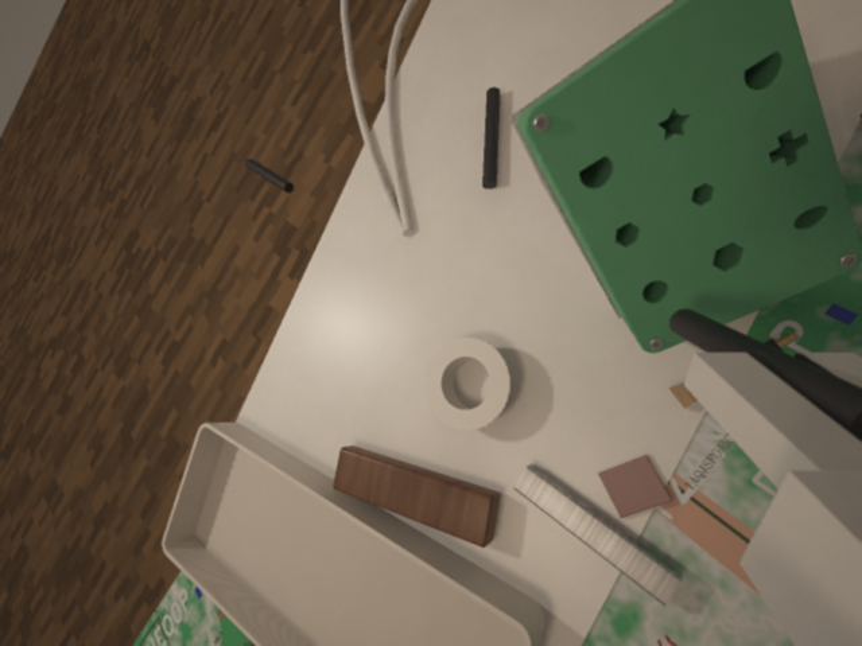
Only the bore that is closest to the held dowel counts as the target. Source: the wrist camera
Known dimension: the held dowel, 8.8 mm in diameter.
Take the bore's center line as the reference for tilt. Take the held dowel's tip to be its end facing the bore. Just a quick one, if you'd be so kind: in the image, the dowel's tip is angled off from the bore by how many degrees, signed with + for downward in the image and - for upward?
+10°
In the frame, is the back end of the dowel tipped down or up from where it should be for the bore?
up
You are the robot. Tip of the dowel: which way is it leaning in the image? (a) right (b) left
b
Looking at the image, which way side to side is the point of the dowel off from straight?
Left
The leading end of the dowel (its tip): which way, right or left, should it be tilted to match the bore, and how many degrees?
Right, 4°
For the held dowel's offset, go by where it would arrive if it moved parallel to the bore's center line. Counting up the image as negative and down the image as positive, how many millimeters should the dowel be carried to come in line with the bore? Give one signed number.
+1.0 mm
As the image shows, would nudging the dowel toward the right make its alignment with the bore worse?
No
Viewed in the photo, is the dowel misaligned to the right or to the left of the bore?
Left
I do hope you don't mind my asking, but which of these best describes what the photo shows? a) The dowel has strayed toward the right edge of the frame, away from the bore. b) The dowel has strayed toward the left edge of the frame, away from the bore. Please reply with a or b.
b
